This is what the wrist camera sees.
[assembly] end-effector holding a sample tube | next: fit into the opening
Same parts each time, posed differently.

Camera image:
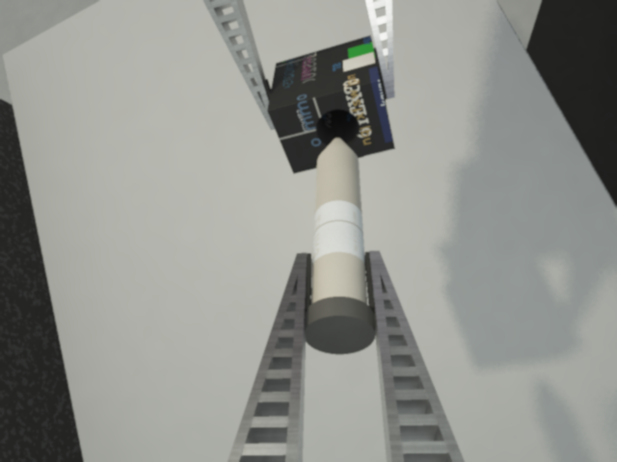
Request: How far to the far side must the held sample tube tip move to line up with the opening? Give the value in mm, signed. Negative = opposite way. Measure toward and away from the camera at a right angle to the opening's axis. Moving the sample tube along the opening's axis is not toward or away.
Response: -0.3
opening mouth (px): (337, 129)
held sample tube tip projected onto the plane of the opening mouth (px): (337, 129)

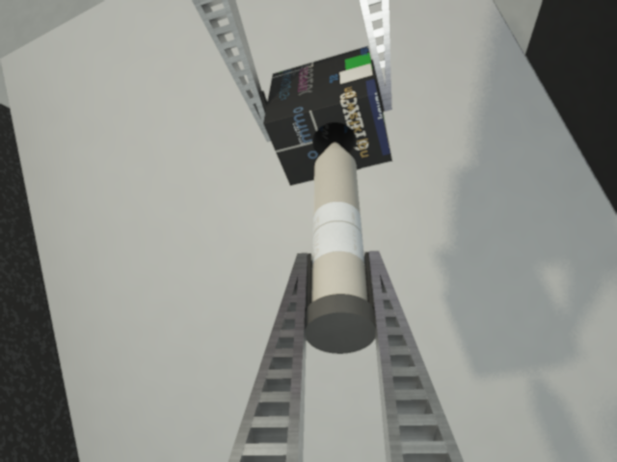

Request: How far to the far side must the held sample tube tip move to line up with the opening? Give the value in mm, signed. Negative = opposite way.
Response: 0.0
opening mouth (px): (334, 141)
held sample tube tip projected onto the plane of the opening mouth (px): (334, 141)

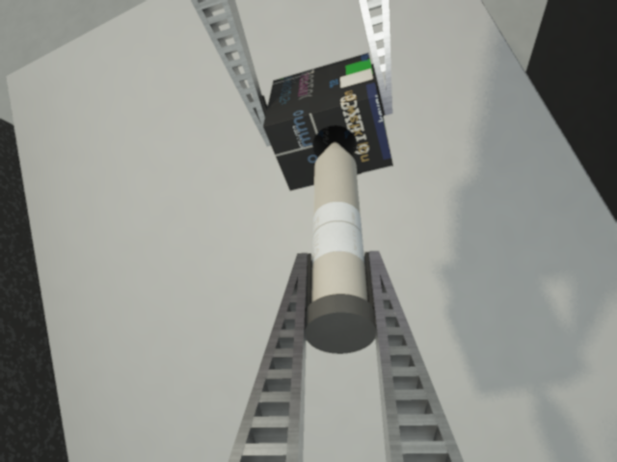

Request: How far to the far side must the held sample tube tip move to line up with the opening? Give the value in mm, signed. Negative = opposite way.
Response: 0.2
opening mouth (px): (334, 145)
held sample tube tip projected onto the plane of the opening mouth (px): (334, 145)

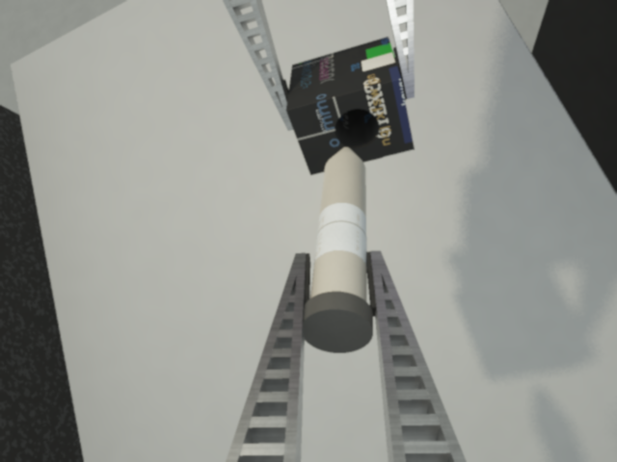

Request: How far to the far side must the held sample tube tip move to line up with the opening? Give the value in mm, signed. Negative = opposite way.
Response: -6.5
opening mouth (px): (357, 129)
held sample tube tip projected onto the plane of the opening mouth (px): (345, 142)
